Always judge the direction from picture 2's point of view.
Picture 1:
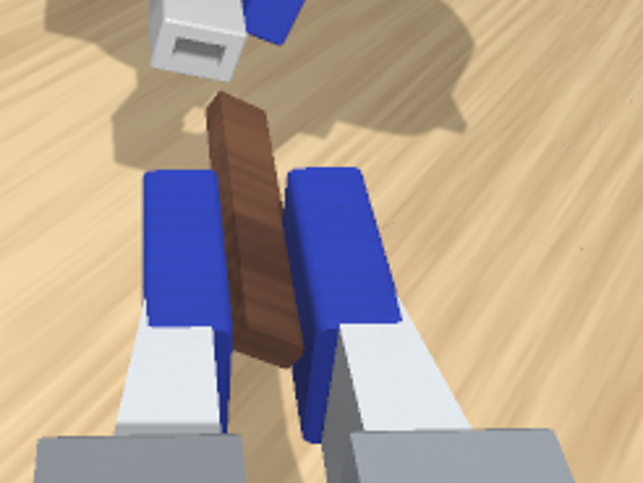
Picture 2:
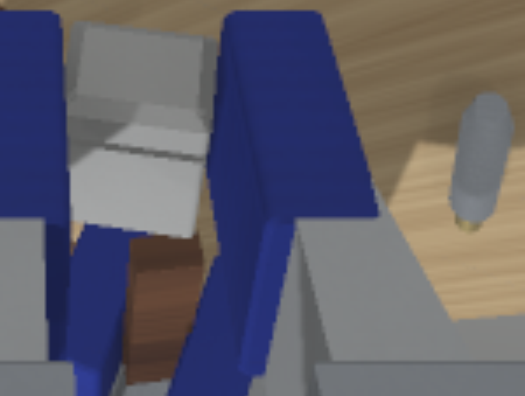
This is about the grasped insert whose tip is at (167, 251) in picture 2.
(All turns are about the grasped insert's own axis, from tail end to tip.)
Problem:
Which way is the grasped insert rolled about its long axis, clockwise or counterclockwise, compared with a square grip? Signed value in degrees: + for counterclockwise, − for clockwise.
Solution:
30

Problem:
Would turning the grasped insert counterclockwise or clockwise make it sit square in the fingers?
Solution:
clockwise
